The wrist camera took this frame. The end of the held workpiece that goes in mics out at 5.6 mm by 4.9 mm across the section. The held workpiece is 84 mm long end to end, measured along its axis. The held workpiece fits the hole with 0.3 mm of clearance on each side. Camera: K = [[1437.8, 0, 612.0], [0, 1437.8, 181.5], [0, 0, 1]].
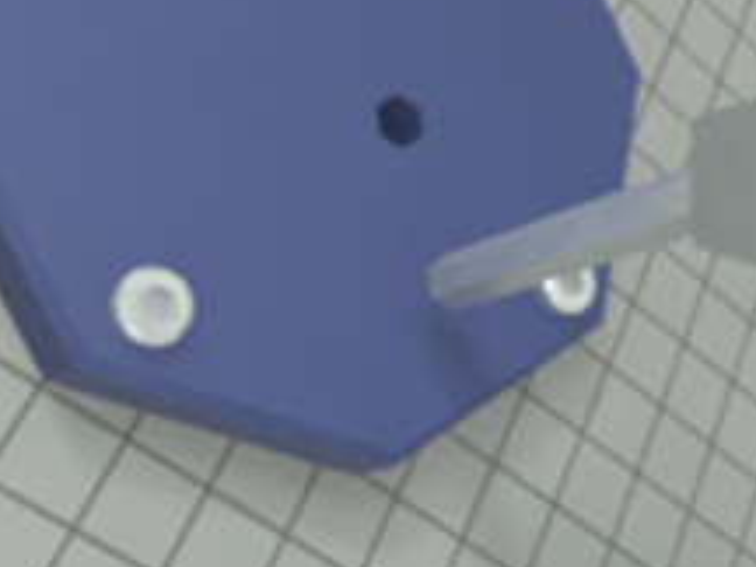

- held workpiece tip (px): (448, 283)
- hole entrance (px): (400, 121)
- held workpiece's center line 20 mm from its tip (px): (573, 240)
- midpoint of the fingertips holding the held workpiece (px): (750, 181)
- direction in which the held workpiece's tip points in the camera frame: [-0.64, 0.24, 0.73]
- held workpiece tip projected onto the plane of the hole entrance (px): (419, 292)
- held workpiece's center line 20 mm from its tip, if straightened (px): (573, 240)
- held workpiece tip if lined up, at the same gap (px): (427, 108)
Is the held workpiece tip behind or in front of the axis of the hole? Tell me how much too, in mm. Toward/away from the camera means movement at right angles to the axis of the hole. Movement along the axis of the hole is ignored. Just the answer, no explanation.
in front, 6 mm
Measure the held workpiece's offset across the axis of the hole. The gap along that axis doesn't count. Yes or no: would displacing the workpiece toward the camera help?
No
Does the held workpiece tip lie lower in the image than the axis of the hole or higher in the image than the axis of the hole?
lower
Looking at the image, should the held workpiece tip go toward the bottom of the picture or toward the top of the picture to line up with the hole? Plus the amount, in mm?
up, 17 mm
